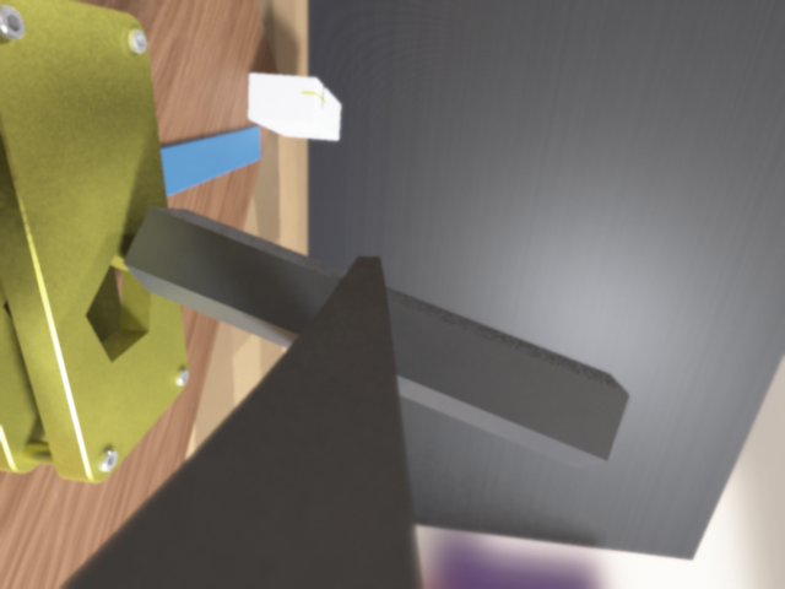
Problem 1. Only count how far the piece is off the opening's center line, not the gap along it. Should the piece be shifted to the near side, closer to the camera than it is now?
Yes

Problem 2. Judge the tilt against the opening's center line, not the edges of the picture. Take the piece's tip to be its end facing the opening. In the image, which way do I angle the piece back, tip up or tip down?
Tip down

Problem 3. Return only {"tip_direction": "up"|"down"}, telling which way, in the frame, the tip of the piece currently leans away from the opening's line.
{"tip_direction": "up"}

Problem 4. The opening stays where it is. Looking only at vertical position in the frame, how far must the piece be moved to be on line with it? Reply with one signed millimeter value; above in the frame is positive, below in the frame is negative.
-16.3 mm

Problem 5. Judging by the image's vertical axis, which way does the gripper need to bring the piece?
Down

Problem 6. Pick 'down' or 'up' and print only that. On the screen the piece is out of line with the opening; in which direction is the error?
up

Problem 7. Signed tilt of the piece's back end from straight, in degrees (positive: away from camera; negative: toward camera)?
-2°

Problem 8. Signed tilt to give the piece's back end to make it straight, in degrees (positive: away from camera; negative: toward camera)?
+2°

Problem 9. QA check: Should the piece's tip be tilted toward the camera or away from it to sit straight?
The tip should be tilted 2° toward the camera.

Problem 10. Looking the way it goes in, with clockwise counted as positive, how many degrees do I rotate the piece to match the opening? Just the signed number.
+22

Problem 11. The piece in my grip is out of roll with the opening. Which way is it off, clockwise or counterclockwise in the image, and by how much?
Counterclockwise, by 22°.
